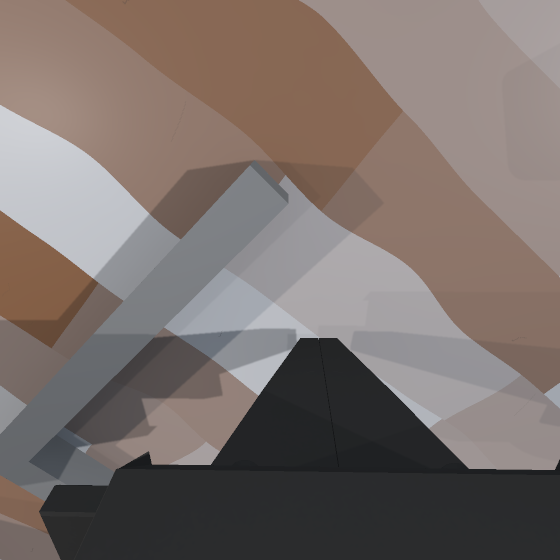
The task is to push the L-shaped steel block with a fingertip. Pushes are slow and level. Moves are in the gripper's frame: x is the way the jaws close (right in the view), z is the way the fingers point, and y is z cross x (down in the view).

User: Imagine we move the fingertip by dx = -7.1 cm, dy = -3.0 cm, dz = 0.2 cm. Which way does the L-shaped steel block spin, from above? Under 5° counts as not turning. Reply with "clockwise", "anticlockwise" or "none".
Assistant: anticlockwise
